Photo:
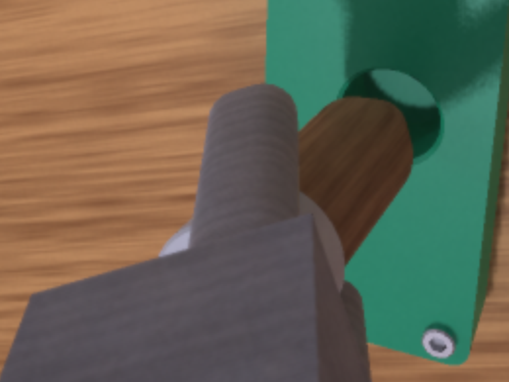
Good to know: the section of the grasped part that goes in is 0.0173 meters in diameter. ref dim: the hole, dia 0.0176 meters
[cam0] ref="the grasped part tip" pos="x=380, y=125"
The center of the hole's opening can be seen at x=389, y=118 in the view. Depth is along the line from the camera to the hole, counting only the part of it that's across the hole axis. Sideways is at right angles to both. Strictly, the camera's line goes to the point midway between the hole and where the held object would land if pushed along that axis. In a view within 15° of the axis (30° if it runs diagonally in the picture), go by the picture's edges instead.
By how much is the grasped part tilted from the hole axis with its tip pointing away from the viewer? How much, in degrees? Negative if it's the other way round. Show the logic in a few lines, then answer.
If it were straight, the grasped part would be seen about 34° from end-on
It's seen about 28° from end-on
Its rear end leans 34 - 28 = 6° toward the viewer, so its tip points away from the viewer
So: 6
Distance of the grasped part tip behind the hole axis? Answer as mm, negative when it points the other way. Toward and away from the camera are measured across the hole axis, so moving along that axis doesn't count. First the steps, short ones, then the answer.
Tip at x=380, y=125, hole at x=389, y=118
Gap along the axis ≈ 6.0 mm
Pushed straight in, it lands at x=390, y=108
Its miss has a component of 9.3 px toward the viewer
Scale that way ≈ 4.94 px/mm
Offset = 9.3 / 4.94 = 1.9 mm
So: -1.9
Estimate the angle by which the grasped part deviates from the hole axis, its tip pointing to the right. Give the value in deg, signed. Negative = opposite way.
6
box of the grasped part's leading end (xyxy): [354, 99, 407, 151]
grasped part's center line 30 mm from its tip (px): x=314, y=202
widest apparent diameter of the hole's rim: 105 px
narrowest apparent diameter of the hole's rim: 86 px
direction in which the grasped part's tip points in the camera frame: [0.39, -0.19, 0.90]
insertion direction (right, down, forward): [0.34, -0.33, 0.88]
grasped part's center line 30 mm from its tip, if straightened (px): x=324, y=231
